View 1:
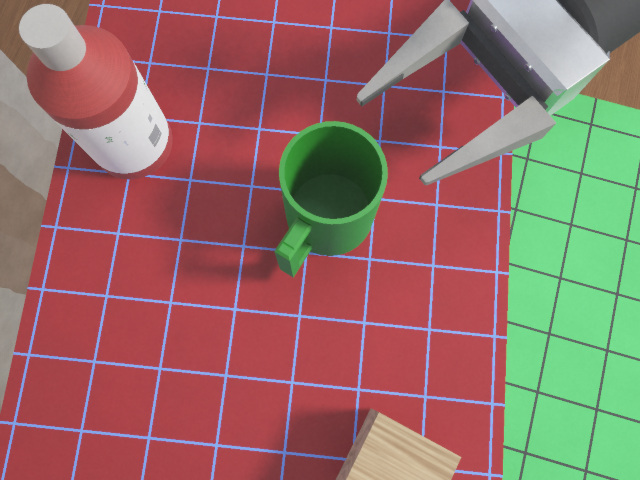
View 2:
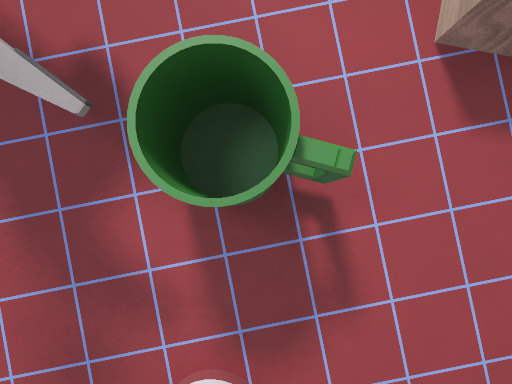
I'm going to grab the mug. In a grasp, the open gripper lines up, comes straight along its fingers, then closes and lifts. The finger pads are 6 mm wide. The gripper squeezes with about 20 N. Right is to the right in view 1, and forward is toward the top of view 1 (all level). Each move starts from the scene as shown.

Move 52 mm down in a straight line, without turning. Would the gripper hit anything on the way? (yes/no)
no

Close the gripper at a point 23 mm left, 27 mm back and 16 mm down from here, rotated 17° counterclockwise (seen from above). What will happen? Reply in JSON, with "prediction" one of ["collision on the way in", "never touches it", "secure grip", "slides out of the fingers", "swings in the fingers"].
{"prediction": "collision on the way in"}

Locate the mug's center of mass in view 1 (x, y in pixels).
(326, 204)
